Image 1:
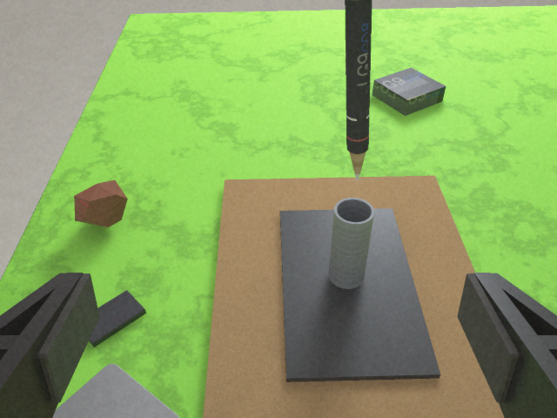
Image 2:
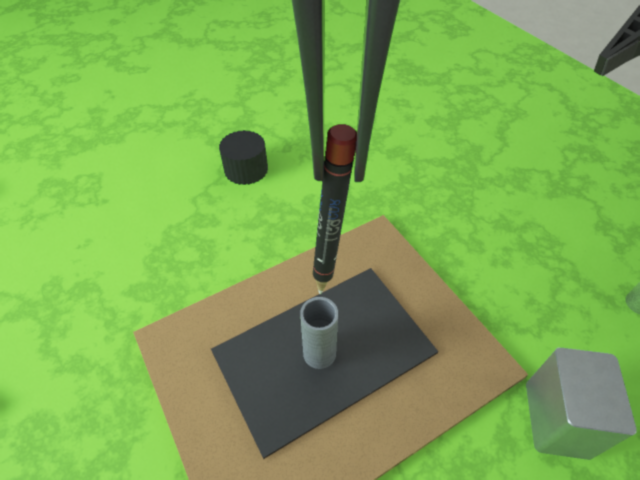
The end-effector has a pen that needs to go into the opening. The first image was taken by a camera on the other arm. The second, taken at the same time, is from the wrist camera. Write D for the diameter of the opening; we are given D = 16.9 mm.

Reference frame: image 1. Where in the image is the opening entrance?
(354, 210)

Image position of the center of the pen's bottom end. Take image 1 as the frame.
(357, 180)

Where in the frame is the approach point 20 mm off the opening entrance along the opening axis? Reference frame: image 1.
(358, 178)

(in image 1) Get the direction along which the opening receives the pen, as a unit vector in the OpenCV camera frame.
[0.01, 0.75, 0.66]

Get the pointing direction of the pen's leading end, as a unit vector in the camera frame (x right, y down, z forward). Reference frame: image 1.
[0.10, 0.73, 0.68]

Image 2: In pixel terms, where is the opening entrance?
(319, 313)

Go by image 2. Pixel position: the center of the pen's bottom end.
(320, 293)

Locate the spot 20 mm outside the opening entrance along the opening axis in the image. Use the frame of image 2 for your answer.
(319, 292)

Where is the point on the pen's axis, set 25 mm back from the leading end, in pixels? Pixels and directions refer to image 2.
(324, 266)

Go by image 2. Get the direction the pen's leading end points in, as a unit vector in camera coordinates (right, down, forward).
[-0.07, 0.57, 0.82]

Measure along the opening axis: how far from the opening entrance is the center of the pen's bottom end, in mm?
19.6 mm

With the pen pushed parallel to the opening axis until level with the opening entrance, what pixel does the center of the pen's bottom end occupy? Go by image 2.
(320, 313)

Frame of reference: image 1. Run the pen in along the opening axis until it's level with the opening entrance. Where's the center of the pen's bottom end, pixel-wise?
(353, 211)

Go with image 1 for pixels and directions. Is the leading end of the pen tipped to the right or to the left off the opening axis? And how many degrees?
5 degrees right

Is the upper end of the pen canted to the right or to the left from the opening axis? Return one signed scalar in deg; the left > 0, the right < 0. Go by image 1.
5

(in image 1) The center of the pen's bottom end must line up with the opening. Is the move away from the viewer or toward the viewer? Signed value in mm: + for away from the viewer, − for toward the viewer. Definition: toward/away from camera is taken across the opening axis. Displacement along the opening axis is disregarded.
0.6

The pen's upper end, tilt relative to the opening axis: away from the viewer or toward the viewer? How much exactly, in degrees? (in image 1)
3 degrees toward

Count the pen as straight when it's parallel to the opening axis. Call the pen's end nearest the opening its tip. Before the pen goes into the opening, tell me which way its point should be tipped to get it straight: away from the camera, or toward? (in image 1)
Toward

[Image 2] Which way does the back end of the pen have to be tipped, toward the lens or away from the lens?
Away from the lens

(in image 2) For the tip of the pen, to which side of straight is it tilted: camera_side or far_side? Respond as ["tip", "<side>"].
["tip", "far_side"]
